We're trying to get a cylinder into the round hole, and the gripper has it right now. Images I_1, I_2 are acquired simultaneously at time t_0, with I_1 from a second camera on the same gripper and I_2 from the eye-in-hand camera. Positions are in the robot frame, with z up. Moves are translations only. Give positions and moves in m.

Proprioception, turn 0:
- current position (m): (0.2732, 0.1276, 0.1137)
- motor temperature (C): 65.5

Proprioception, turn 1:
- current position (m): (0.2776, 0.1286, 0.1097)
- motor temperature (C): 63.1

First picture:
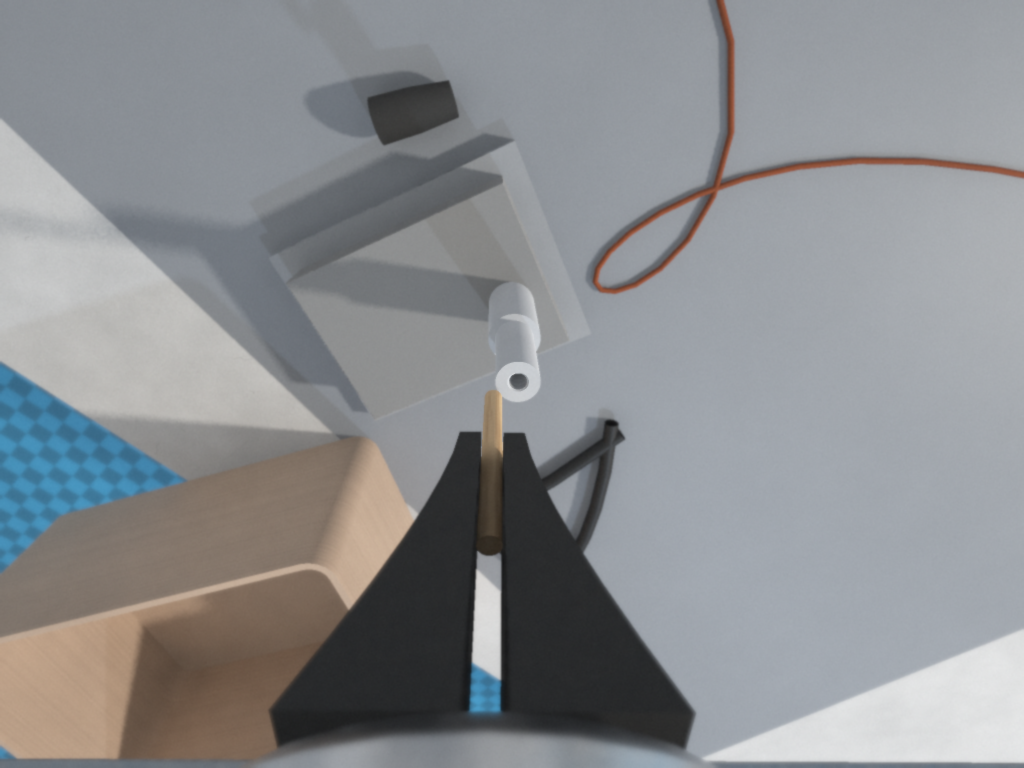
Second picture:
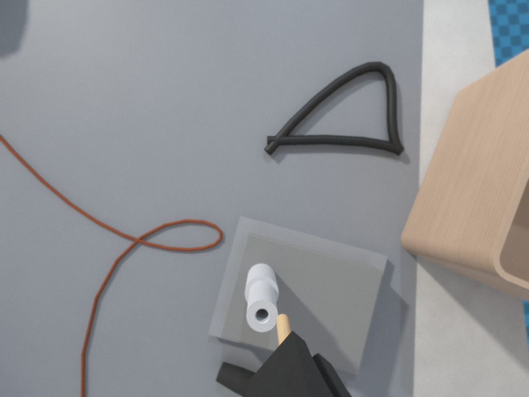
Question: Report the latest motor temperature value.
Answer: 63.1 C

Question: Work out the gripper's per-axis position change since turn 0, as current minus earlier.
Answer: (0.0044, 0.0010, -0.0040)

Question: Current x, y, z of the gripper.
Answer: (0.2776, 0.1286, 0.1097)
